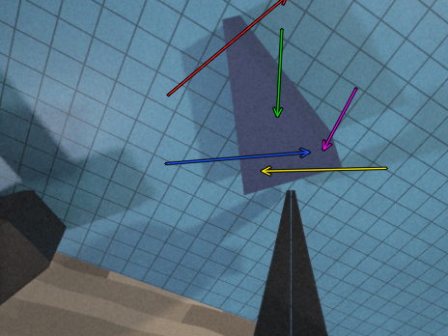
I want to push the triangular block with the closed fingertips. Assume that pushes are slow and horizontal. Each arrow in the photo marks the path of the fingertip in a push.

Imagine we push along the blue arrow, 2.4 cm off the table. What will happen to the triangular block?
It slides, and turns counterclockwise by about 50° (seen from above).
